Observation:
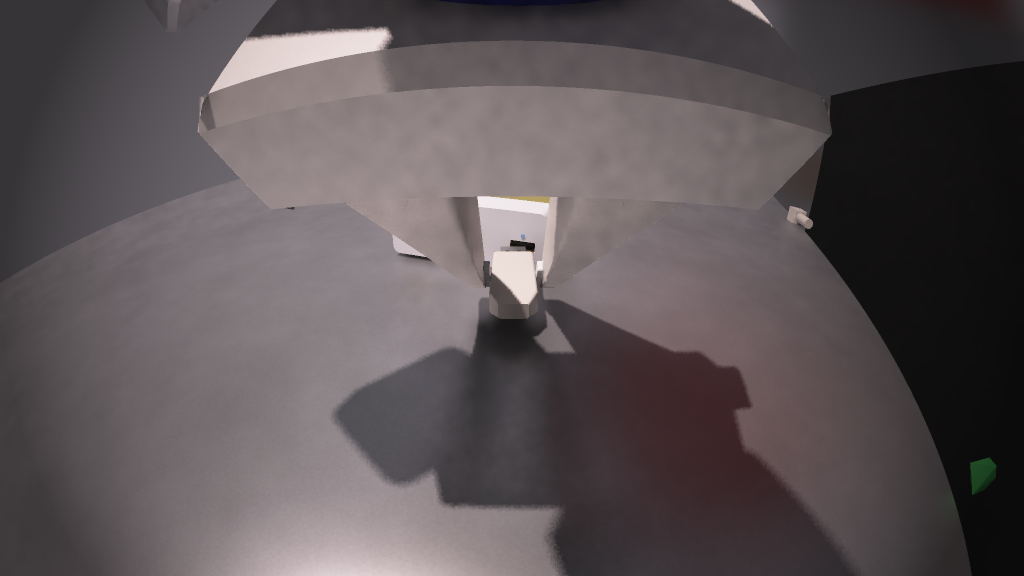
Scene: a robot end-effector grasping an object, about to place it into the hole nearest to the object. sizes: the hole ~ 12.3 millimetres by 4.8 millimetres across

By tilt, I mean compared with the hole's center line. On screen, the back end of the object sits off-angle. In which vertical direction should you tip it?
Up
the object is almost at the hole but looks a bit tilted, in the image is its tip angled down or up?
its tip is angled up.
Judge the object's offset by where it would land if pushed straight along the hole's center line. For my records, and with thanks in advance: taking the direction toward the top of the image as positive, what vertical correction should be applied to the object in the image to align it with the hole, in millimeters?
+2.1 mm
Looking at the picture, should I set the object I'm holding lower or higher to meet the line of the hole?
higher
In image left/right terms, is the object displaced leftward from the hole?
Yes
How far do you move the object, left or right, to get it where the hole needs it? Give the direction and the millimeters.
4.1 mm right
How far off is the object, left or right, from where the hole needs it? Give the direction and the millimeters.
4.1 mm left
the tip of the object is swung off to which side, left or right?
left
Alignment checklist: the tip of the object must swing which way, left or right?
right
